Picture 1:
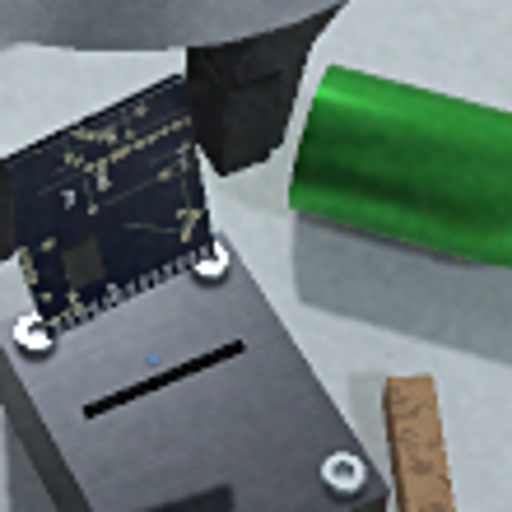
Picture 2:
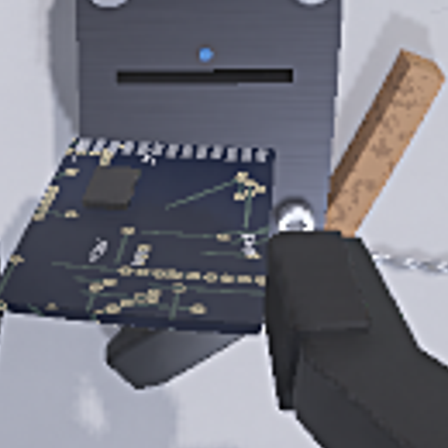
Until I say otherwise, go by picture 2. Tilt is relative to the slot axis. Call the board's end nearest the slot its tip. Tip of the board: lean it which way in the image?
Left
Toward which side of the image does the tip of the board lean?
Right
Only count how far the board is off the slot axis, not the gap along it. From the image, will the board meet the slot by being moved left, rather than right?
No
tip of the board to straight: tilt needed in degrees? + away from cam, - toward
-3.8°
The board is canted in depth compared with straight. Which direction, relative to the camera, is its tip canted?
Away from the camera
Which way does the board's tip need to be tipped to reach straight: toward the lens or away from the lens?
Toward the lens, by 3.8°.
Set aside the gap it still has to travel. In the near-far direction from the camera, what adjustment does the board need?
Move it farther from the camera.
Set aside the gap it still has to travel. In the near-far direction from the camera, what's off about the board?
It's too near the camera.
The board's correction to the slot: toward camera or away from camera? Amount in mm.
Away from camera, 2 mm.
